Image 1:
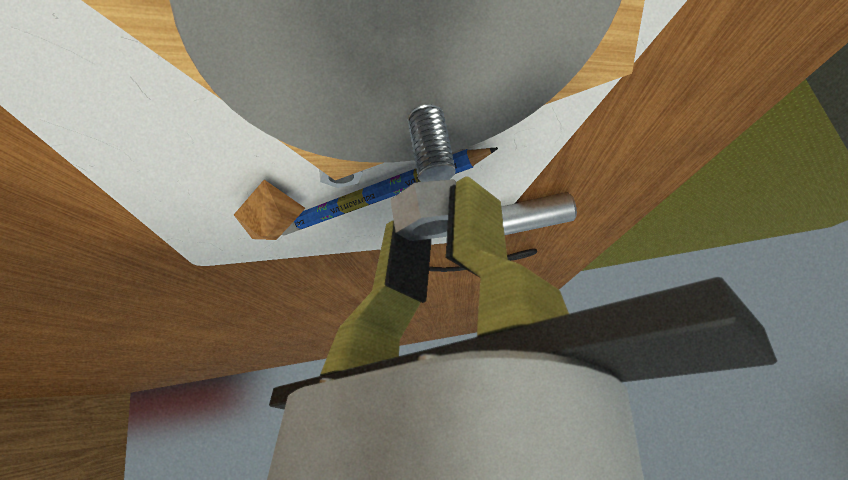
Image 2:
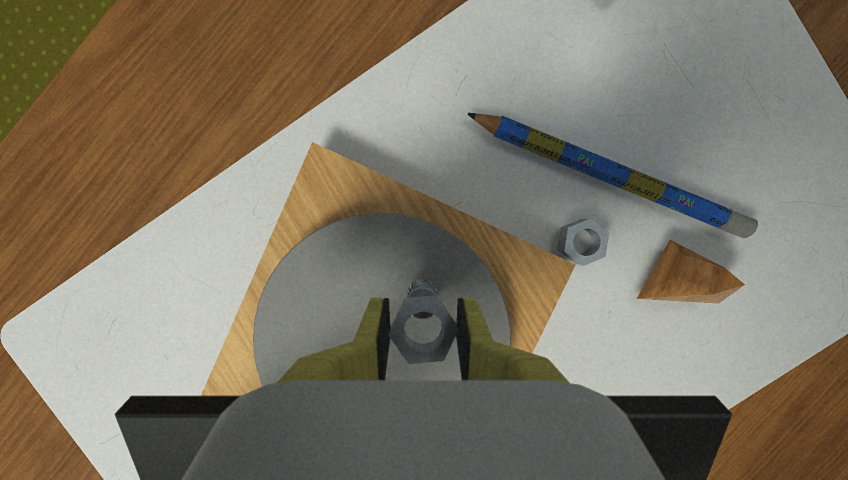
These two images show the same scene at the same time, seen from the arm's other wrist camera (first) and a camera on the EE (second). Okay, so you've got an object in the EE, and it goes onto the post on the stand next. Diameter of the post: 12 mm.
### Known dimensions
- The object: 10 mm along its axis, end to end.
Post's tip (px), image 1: [437, 175]
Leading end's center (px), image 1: [427, 195]
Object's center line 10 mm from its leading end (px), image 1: [434, 227]
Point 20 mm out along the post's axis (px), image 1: [448, 236]
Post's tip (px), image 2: [422, 303]
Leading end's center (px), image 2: [422, 324]
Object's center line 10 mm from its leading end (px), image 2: [423, 331]
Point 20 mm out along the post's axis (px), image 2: [422, 317]
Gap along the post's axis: 7.9 mm
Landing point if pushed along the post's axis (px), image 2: [423, 319]
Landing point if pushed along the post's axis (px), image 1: [423, 171]
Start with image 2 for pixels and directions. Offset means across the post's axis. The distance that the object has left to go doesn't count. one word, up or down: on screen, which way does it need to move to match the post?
up
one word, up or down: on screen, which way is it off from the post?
down
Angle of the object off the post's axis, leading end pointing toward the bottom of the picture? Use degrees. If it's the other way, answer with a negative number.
2.9
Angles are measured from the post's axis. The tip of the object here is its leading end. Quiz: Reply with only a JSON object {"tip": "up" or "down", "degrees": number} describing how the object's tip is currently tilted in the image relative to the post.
{"tip": "down", "degrees": 2.9}
